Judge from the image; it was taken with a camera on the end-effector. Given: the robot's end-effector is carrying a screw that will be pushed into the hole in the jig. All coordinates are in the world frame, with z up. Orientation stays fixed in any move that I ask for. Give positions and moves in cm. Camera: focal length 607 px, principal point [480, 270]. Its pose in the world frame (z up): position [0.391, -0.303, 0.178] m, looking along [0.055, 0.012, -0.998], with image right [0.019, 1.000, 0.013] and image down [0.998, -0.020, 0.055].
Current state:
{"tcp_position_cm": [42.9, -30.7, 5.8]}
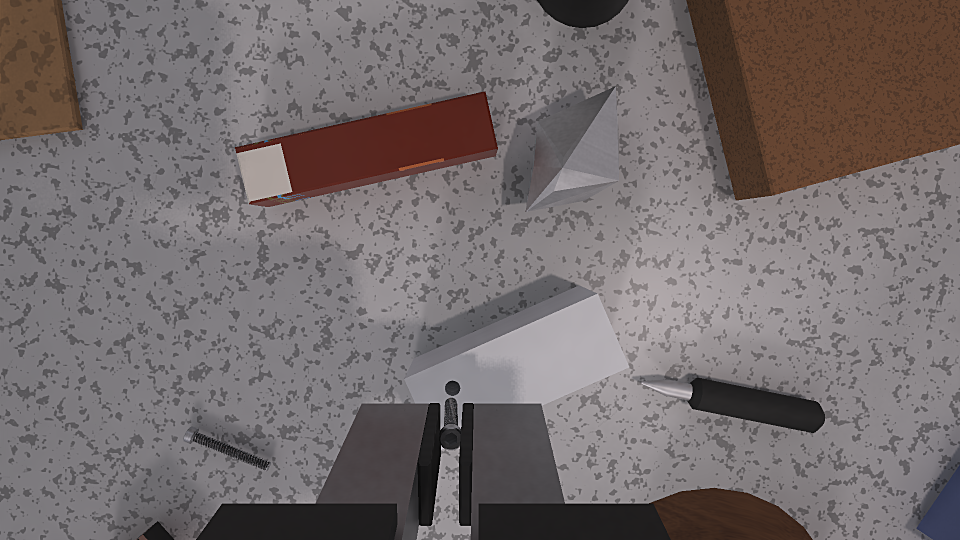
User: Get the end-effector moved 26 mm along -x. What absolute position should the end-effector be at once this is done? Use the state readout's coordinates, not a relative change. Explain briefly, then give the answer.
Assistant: Now at [42.9, -30.7, 5.8]
Move by [-2.6, 0.0, 0.0]
x: 42.9 - 2.6 = 40.3
y: -30.7 + 0.0 = -30.7
z: 5.8 + 0.0 = 5.8
Answer: [40.3, -30.7, 5.8]
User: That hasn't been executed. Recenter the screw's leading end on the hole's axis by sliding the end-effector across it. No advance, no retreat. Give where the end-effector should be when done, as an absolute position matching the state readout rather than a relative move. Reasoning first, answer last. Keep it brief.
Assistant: Now at [42.9, -30.7, 5.8]
Move by [-0.1, 0.0, 0.0]
x: 42.9 - 0.1 = 42.8
y: -30.7 + 0.0 = -30.7
z: 5.8 + 0.0 = 5.8
Answer: [42.8, -30.7, 5.8]
